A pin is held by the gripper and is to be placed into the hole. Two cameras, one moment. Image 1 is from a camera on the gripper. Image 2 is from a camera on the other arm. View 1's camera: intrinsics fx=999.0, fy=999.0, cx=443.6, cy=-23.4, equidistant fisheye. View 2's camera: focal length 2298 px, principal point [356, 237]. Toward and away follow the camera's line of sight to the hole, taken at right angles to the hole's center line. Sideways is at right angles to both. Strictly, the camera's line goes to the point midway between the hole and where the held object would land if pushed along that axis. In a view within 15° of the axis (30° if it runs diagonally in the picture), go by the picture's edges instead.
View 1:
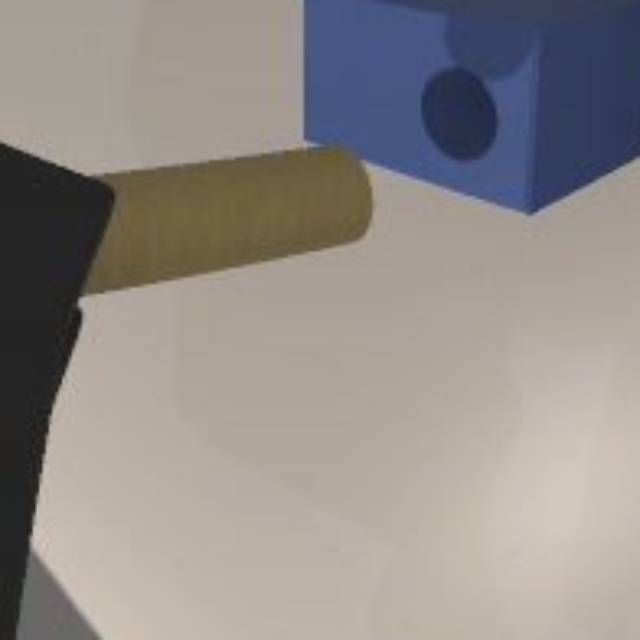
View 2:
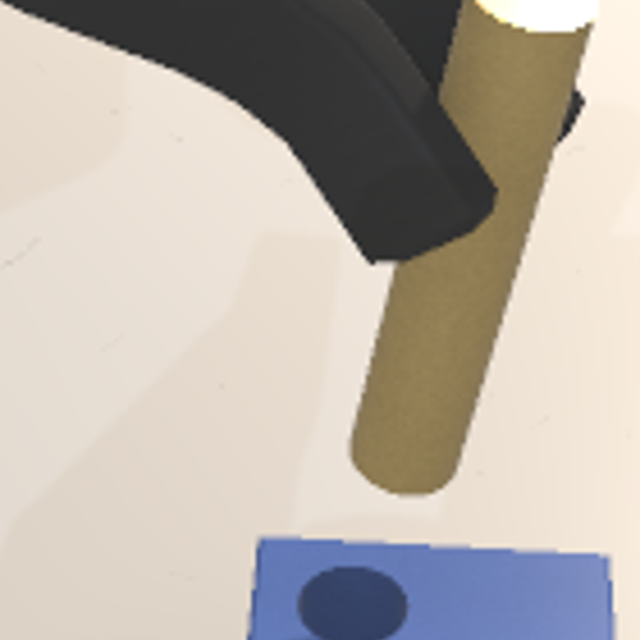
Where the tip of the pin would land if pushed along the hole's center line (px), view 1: [427, 161]
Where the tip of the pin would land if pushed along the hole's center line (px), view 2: [396, 560]
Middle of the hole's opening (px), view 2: [352, 605]
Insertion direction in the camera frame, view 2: [-0.03, 0.80, 0.60]
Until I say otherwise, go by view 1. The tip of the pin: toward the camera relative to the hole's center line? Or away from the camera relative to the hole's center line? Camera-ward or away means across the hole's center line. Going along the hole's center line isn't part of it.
Away
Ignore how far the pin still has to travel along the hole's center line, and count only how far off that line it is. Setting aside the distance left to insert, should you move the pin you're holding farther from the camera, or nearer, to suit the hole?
Nearer
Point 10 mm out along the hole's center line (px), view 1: [412, 130]
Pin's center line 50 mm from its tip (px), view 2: [490, 146]
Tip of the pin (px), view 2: [403, 454]
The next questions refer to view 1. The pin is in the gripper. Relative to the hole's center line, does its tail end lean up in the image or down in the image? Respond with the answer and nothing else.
Up
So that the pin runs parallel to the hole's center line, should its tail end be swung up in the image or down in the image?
Down
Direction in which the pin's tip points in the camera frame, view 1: [0.73, -0.01, 0.68]
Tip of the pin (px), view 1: [341, 193]
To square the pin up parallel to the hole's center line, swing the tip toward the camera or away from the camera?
Away
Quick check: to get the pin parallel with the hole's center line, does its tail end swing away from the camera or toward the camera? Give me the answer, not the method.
Toward
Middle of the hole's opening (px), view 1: [458, 114]
